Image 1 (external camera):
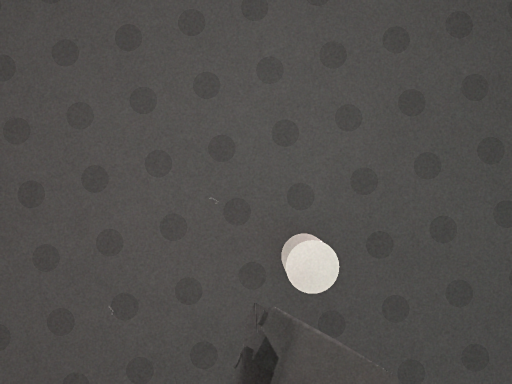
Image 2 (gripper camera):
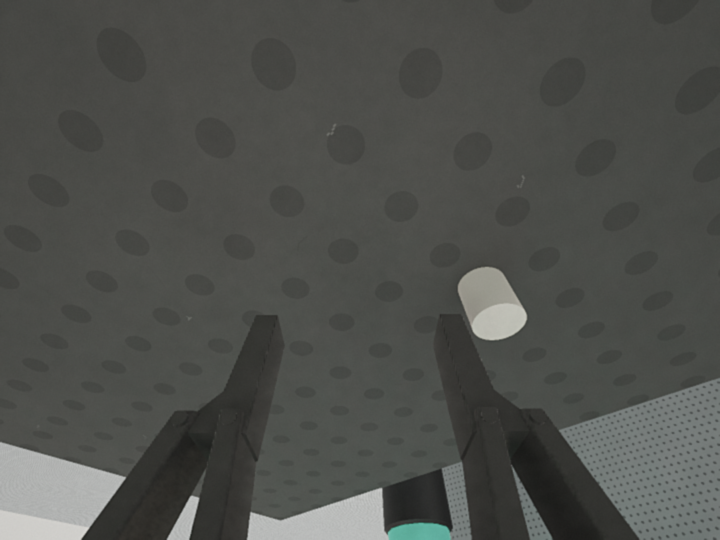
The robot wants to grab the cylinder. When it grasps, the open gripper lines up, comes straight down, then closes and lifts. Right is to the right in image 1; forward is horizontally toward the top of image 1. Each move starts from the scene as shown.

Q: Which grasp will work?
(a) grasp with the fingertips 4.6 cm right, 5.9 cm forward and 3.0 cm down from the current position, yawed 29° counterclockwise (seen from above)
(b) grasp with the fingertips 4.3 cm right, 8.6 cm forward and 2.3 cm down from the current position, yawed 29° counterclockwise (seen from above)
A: (a)

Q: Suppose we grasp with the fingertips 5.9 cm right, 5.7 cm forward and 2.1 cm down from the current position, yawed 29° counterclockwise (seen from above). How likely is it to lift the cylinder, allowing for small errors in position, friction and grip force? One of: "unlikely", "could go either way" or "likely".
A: unlikely

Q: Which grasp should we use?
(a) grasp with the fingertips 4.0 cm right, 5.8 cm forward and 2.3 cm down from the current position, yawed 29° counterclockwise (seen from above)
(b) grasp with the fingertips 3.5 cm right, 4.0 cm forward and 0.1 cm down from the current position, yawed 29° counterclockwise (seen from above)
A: (a)

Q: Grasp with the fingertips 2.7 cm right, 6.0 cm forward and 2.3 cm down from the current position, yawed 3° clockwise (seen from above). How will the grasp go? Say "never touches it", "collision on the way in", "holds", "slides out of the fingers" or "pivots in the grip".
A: holds

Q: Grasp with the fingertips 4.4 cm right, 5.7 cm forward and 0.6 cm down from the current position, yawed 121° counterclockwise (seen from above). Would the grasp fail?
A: Yes.

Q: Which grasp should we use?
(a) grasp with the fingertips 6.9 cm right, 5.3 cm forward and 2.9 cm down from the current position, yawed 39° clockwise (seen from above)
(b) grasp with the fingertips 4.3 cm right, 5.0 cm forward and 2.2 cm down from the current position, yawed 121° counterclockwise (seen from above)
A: (b)

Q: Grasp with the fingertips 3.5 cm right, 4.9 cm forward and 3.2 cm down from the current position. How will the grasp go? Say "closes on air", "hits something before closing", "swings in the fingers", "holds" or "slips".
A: holds

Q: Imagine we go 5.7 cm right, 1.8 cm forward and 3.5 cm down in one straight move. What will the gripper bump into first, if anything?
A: The cylinder

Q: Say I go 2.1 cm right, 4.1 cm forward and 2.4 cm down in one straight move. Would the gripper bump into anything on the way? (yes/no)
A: yes

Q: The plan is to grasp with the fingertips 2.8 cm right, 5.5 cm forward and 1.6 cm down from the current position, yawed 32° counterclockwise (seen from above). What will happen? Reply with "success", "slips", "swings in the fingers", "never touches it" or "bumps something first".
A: success

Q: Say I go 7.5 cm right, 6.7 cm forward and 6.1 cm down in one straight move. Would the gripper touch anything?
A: Yes
